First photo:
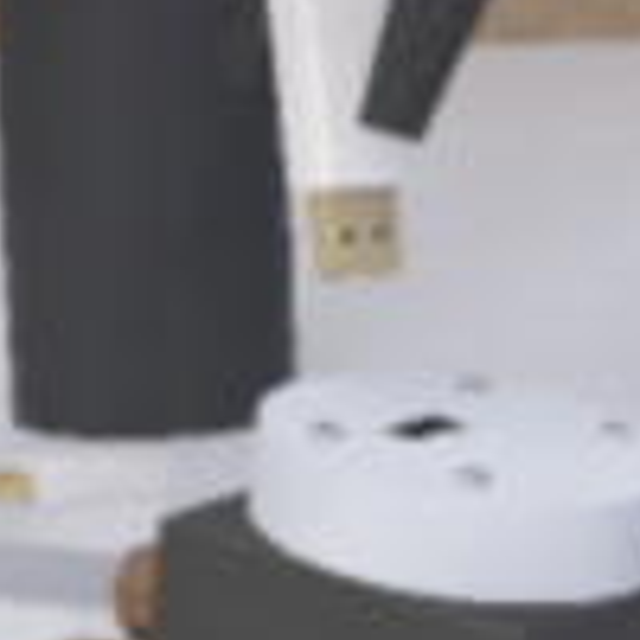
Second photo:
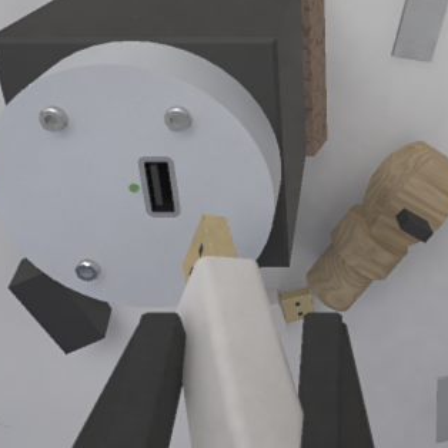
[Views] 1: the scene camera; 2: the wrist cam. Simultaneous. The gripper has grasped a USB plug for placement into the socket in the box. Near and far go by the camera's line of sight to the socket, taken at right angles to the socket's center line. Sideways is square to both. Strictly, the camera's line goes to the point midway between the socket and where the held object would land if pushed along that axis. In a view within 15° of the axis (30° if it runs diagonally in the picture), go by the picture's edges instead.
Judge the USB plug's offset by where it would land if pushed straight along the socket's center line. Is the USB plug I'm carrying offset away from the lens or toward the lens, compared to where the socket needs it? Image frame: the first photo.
It's offset away from the lens.
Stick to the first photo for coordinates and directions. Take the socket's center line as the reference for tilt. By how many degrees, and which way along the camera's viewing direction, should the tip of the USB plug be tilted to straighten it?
17° away from the camera
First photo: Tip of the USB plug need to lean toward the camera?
No
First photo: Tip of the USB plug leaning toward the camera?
Yes
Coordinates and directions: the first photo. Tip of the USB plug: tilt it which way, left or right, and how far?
13° to the left
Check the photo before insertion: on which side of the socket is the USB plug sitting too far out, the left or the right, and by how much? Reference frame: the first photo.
The left, 11 mm
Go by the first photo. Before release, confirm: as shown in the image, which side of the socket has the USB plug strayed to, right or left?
Left
